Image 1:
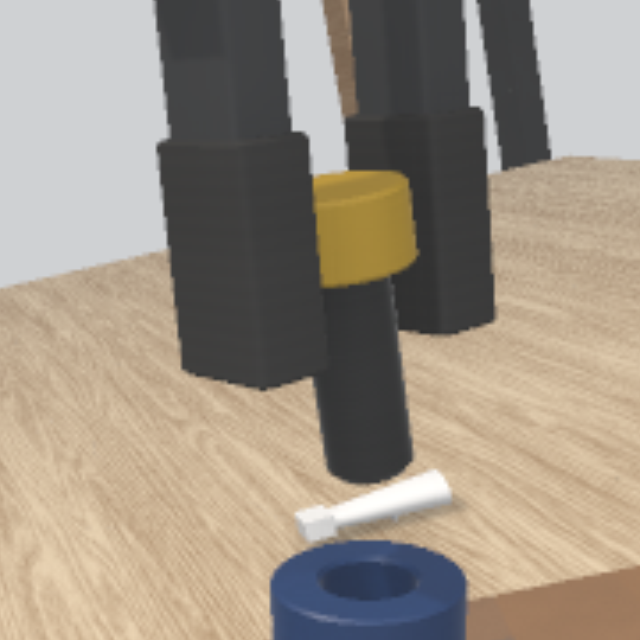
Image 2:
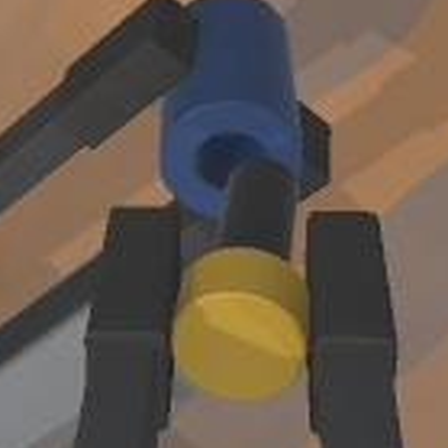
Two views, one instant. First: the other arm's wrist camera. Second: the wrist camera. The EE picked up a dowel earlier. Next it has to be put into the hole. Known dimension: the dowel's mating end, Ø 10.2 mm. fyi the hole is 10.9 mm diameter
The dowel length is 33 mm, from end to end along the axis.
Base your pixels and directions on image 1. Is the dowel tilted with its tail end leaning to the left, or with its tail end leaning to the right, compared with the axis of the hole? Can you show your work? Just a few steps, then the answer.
Tip at [371, 470]
30 mm back along its center line: [335, 216]
If it were straight, that would be at [371, 210]
The difference has a component of 35.6 px to the left
At about 9.21 px/mm, that's 35.6 / 9.21 = 3.9 mm
Its tail end leans asin(3.9 / 30) = 7° that way, so its tip points to the right
=> left

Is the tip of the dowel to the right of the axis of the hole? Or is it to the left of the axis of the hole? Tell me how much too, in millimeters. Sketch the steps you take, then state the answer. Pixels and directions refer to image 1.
Tip at [371, 470], hole at [368, 577]
Gap along the axis ≈ 10.6 mm
Pushed straight in, it lands at [371, 555]
Its miss has a component of 2.4 px to the right
Scale that way ≈ 8.69 px/mm
Offset = 2.4 / 8.69 = 0.3 mm
=> right, 0.3 mm

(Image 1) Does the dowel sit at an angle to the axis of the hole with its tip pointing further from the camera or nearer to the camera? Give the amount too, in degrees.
further, 4 degrees

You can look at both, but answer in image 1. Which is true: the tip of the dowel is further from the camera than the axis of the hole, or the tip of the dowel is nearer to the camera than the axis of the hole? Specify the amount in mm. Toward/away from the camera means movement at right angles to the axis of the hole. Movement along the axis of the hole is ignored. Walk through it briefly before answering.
Image 1: tip at [371, 470], hole at [368, 577]
Image 2: tip at [264, 183], hole at [231, 162]
Let g be the gap along the axis, d the offset away from image 1's camera, and s the offset to the right in image 1
s ≈ 0.3 mm
In image 1 it looks 12.2 mm out along the axis: 0.91 g + 0.41 d = 12.2
In image 2 it looks 3.0 mm out along the axis: 0.6 g - 0.56 d + 0.57 s = 3.0
Solving: g = 10.6 mm, d = 6.3 mm
=> further, 6.3 mm
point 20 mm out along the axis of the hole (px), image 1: [368, 407]
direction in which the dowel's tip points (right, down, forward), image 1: [0.13, 0.94, 0.32]
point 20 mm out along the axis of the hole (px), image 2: [234, 251]
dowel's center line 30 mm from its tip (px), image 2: [240, 329]
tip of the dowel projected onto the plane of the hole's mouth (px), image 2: [261, 139]

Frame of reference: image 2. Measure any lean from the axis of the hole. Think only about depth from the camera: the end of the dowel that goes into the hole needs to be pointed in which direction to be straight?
Toward the camera

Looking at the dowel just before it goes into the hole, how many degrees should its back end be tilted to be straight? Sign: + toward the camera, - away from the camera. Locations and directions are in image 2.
-3°
